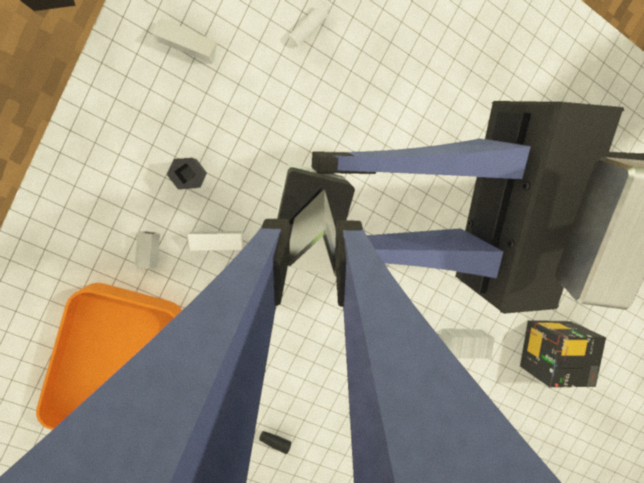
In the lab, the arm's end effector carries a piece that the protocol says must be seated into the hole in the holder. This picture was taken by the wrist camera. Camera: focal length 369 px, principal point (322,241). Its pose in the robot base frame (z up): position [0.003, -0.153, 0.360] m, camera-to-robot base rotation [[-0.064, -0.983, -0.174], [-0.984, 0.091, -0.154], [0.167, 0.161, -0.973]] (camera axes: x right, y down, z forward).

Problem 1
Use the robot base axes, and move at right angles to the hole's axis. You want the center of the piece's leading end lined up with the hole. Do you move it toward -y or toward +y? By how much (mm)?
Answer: +y, 1 mm
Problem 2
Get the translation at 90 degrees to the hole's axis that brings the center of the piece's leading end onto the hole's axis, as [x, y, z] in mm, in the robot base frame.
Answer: [-3.8, 1.3, -0.7]
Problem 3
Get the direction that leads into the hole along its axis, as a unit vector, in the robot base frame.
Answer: [0.17, -0.07, -0.98]
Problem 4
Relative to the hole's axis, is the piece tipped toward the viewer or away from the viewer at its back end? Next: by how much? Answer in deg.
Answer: away, 2.2 degrees
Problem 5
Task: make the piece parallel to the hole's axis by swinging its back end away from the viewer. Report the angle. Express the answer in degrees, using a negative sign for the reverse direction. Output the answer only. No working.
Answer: -2.2
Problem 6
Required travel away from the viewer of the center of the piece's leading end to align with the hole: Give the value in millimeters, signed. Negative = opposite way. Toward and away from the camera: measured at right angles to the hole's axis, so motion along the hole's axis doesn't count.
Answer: 3
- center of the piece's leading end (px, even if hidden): (318,211)
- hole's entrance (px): (314,215)
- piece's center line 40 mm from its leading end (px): (316,248)
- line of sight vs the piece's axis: 19.2 degrees
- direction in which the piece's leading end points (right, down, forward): [0.01, -0.40, 0.91]
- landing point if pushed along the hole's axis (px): (316,207)
